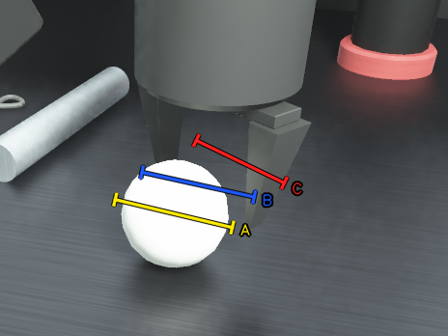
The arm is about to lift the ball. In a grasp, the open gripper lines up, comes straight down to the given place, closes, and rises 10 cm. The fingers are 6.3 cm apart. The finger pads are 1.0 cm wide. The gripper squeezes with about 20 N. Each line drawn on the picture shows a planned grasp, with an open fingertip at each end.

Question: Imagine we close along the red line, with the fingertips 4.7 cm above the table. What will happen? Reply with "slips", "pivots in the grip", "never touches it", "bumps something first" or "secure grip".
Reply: never touches it
